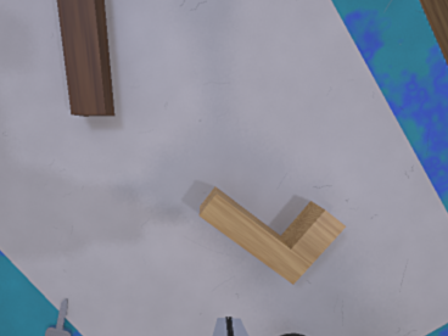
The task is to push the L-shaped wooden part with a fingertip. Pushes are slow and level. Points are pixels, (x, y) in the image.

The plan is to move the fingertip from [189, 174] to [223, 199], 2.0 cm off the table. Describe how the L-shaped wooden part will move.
It slides along with almost no turn.
